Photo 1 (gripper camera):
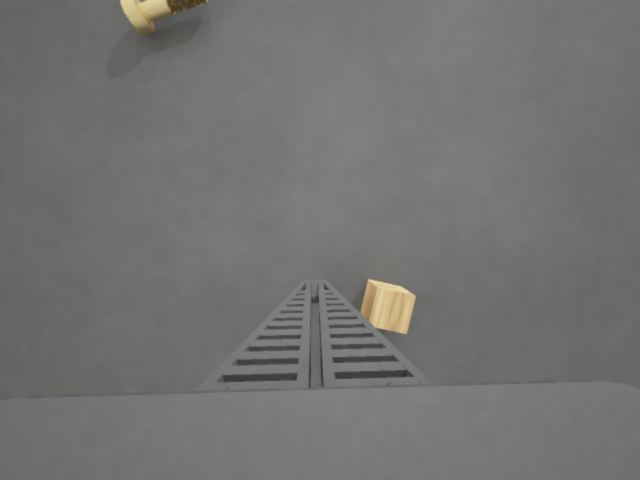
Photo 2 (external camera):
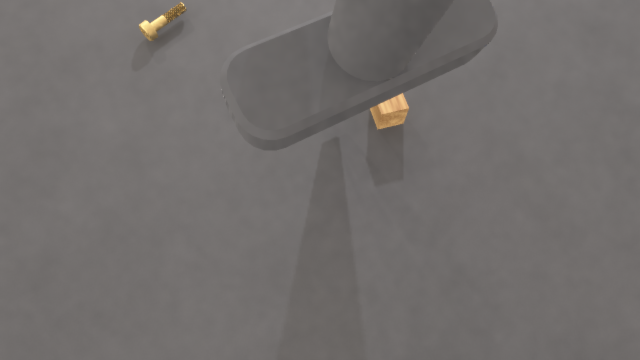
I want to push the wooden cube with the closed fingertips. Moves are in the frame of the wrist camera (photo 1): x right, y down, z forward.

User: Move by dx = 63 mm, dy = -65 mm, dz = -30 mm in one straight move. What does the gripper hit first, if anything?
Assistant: Nothing

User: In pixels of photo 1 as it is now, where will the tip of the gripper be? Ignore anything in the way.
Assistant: [453, 148]

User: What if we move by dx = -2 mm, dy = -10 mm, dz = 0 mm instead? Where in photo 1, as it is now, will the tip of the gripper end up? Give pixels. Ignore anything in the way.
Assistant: [311, 265]
